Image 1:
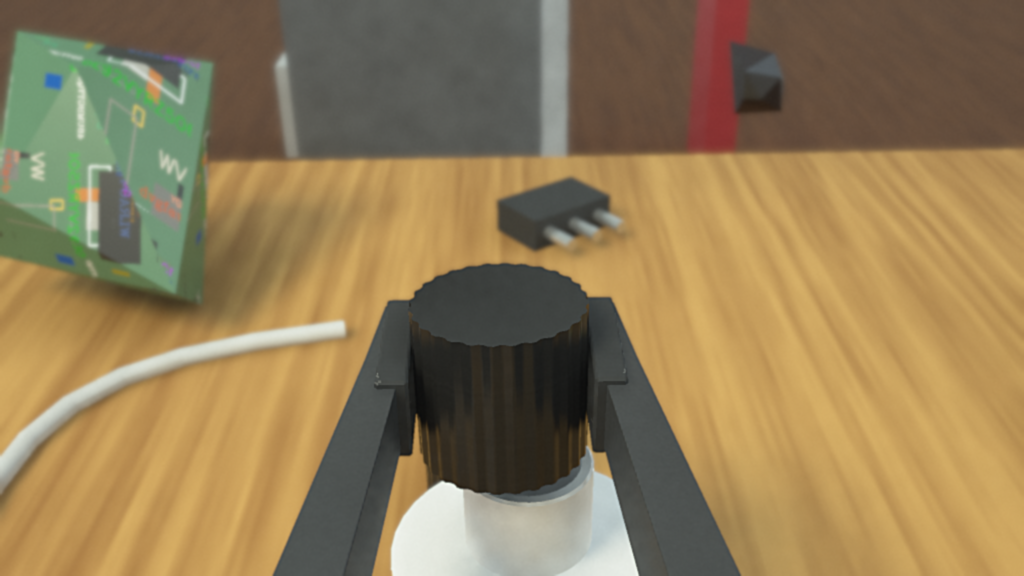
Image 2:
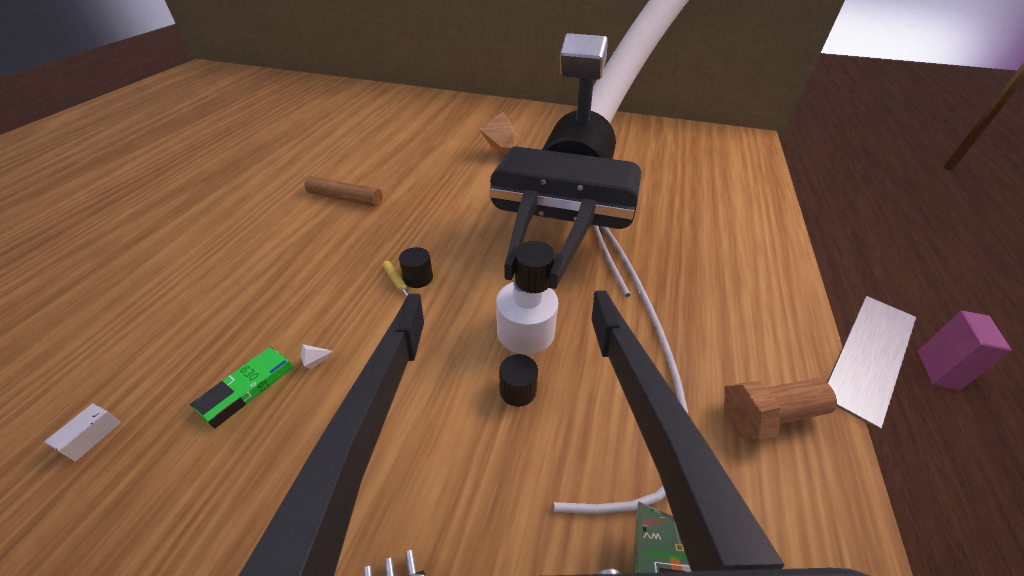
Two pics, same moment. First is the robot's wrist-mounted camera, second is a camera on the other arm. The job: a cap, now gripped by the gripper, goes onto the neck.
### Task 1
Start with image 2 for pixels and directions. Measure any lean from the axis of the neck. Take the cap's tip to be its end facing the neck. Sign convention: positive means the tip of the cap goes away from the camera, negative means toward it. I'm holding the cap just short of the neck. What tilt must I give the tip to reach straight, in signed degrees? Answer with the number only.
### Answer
-2
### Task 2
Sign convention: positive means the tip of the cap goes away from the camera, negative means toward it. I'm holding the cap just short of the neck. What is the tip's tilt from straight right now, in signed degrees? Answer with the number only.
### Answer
2
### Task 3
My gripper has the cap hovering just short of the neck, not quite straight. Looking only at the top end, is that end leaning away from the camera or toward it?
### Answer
Toward the camera.
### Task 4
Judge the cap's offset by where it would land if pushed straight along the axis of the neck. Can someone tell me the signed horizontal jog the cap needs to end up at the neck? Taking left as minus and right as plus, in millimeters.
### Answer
-4.2 mm
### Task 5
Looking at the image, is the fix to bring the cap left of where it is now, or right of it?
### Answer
The fix is to bring it left.
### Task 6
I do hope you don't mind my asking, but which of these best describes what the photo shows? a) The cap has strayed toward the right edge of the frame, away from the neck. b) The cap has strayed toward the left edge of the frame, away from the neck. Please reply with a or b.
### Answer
a
